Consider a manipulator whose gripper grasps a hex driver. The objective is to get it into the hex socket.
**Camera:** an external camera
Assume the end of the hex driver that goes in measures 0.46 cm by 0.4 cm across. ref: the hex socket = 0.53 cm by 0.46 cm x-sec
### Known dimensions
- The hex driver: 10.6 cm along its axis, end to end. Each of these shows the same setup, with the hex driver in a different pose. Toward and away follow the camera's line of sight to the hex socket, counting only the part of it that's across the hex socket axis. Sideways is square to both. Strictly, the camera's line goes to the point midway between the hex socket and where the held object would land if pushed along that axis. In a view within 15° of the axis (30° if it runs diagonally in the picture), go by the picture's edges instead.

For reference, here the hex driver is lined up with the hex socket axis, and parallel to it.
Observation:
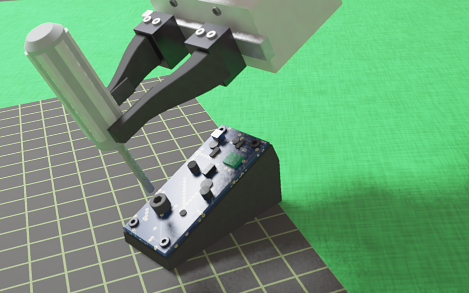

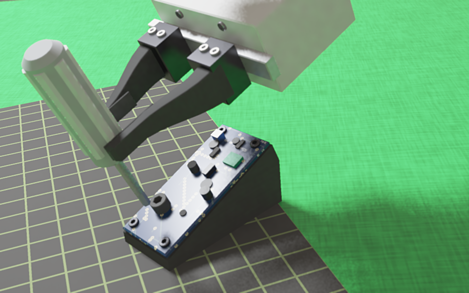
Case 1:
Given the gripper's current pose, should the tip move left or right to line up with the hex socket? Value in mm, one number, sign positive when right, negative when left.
5.7

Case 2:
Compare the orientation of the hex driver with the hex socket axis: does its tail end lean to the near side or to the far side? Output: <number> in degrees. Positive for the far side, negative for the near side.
-4

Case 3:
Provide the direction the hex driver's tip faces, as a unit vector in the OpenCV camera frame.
[0.31, 0.65, 0.69]

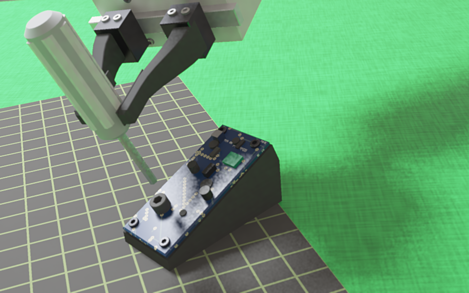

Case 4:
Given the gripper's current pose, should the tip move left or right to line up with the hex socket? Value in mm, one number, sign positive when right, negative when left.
-3.8

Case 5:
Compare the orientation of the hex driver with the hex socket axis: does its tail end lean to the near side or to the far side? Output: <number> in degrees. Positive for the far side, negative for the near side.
2

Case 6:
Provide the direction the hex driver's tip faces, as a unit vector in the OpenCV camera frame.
[0.38, 0.69, 0.62]

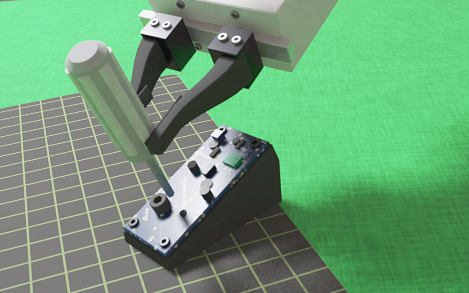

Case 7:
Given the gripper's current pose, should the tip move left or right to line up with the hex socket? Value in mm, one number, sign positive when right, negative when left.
-7.5

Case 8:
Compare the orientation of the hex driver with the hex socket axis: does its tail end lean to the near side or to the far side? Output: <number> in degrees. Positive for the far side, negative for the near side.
-9

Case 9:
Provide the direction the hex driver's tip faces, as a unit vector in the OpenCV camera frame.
[0.26, 0.60, 0.75]

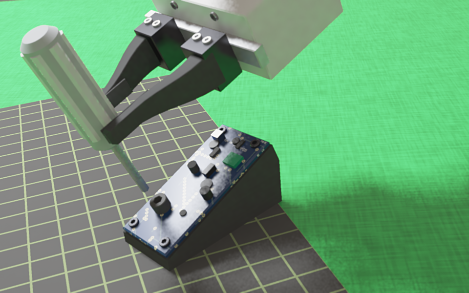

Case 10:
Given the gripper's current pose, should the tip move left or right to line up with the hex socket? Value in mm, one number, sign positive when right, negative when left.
2.1

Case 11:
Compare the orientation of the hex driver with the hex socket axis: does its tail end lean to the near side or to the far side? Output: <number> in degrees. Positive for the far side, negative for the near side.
0

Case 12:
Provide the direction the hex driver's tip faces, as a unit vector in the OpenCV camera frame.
[0.35, 0.68, 0.65]

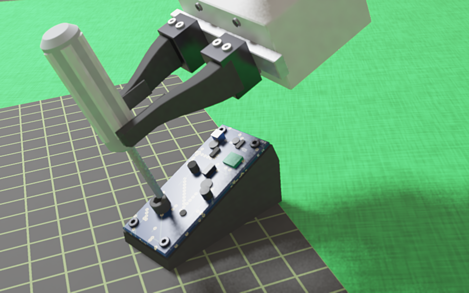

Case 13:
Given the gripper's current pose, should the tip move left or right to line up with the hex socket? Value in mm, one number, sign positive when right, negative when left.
-2.5

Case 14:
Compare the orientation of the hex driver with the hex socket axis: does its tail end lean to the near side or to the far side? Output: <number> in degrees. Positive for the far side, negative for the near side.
4

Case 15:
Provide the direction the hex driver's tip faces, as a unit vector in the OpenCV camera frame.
[0.36, 0.72, 0.59]

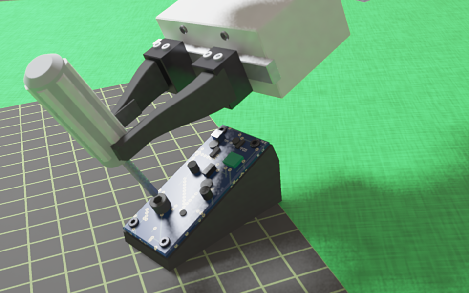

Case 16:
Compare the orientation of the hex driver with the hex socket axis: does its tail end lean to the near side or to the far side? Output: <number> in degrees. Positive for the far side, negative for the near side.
-8

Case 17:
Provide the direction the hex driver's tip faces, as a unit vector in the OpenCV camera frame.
[0.35, 0.55, 0.76]

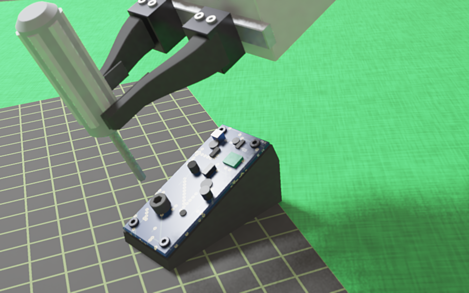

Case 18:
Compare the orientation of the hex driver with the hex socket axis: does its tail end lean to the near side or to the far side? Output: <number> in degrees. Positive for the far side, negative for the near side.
-3

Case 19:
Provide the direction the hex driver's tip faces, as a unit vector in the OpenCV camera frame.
[0.31, 0.66, 0.68]
